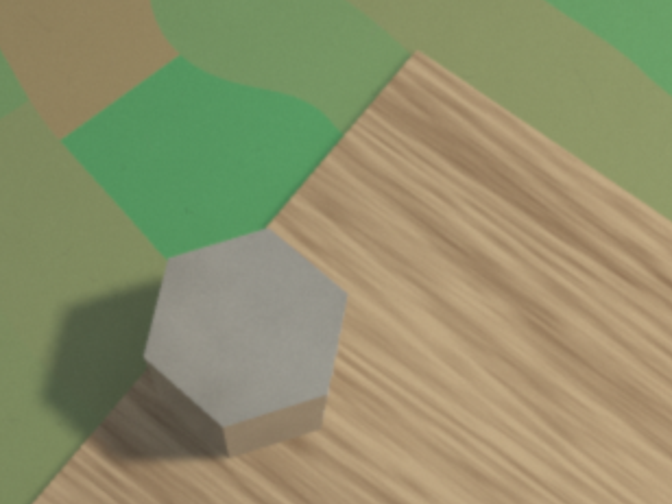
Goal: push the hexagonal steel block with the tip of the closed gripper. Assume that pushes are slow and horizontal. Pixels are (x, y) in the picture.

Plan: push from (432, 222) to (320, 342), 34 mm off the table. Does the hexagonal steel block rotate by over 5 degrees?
Yes
